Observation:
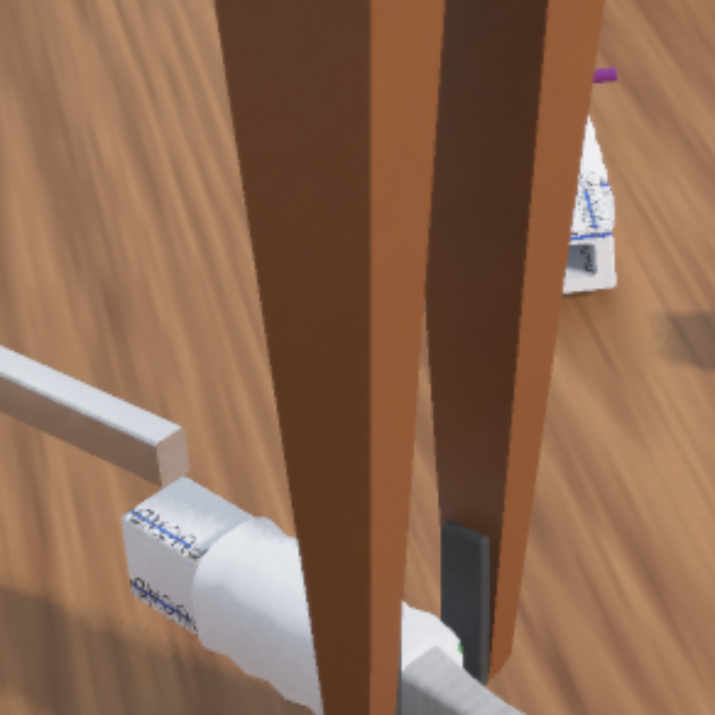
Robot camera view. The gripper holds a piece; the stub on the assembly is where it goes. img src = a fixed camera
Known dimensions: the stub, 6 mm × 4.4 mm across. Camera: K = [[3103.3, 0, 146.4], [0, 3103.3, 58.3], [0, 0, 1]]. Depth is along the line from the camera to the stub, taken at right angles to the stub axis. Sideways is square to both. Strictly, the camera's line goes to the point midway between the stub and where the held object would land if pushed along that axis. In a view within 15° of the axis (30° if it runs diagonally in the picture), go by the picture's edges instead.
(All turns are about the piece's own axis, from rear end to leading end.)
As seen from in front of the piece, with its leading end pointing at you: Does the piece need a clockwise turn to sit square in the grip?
no
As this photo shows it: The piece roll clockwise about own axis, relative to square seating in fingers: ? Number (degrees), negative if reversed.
-5.1
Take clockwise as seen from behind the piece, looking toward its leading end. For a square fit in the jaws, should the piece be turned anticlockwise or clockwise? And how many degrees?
5.1° clockwise
